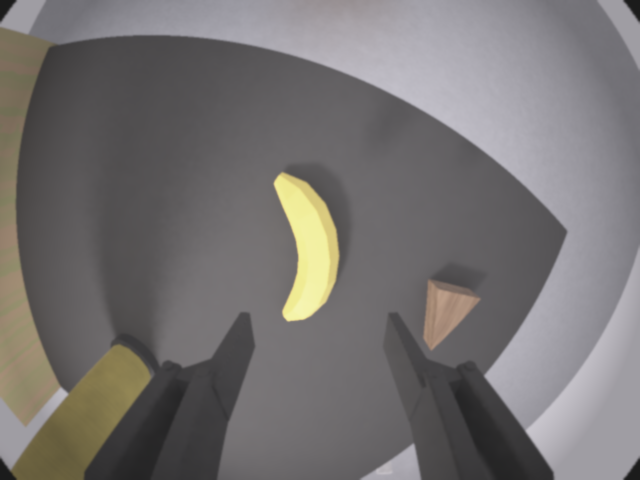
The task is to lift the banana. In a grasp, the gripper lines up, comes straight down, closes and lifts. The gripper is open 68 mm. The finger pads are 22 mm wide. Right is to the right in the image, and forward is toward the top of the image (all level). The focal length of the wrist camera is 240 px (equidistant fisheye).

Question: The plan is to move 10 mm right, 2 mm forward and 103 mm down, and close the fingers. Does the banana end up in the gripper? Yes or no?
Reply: Yes
